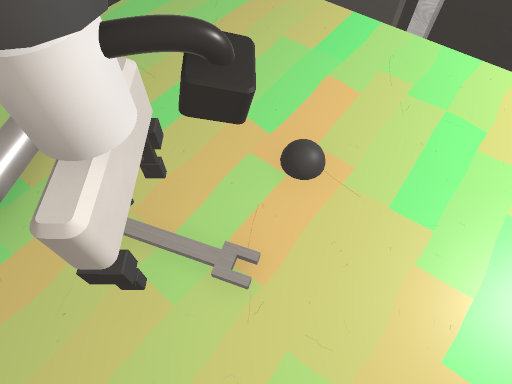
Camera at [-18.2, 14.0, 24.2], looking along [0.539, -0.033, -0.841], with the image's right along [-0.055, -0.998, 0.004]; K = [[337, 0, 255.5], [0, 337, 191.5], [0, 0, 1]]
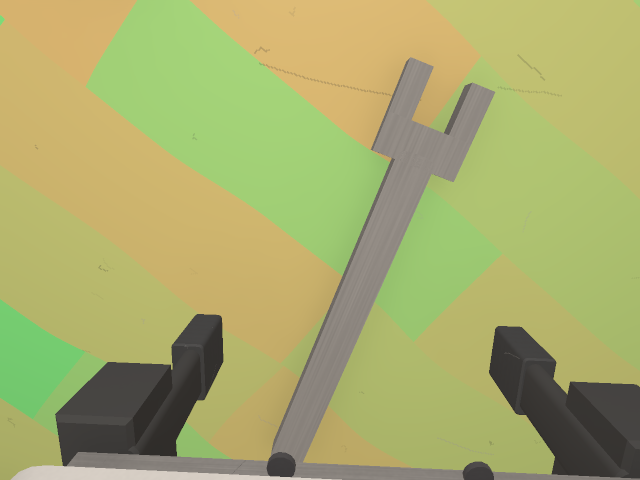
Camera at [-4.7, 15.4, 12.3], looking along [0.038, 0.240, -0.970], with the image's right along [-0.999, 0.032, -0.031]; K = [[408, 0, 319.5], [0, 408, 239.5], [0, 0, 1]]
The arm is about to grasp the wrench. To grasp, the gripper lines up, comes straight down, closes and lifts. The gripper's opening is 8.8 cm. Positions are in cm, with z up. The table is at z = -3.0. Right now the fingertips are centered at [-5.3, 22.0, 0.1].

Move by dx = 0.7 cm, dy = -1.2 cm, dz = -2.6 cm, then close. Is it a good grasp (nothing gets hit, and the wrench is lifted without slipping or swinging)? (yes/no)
yes

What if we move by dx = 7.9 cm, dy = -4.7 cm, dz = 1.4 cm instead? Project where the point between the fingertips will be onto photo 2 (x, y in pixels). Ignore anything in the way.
[69, 218]

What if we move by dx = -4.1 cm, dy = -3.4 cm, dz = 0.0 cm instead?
[489, 240]

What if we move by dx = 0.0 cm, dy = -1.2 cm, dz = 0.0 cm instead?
[355, 310]

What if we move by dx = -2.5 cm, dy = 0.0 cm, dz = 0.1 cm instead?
[435, 345]

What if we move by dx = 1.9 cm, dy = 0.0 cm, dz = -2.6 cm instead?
[304, 312]
